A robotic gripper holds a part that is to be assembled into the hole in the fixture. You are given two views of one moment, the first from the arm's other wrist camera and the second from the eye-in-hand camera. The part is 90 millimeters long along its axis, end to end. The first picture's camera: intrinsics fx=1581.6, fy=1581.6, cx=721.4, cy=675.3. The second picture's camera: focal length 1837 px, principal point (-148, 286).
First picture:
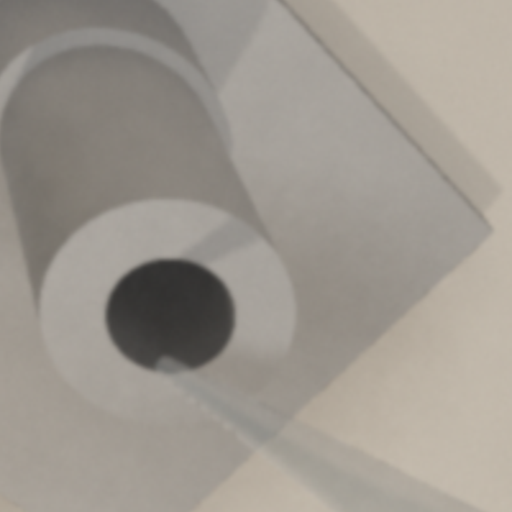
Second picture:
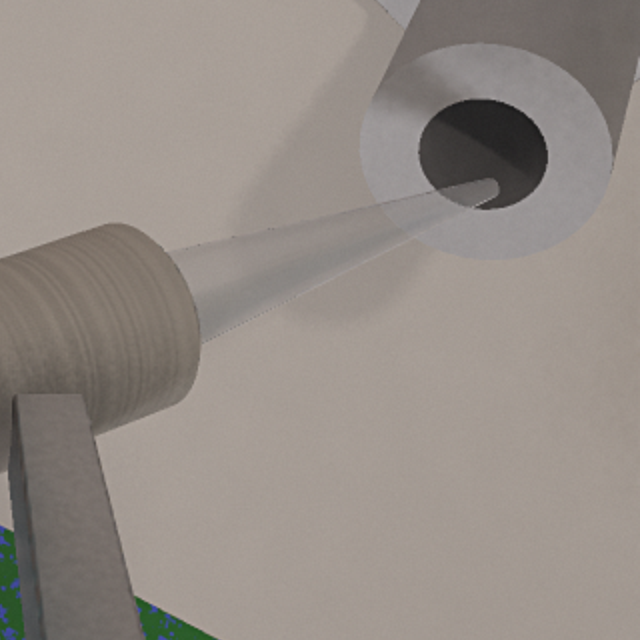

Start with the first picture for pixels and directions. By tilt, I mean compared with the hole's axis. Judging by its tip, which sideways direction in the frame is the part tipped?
Left
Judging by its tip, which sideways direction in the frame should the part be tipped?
Right
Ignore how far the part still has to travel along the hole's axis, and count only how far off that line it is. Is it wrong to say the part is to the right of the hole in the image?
Yes
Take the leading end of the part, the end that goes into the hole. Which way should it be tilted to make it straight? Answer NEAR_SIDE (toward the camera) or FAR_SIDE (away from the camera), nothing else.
FAR_SIDE
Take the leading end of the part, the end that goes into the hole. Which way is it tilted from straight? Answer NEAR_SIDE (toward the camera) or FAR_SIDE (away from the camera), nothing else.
NEAR_SIDE
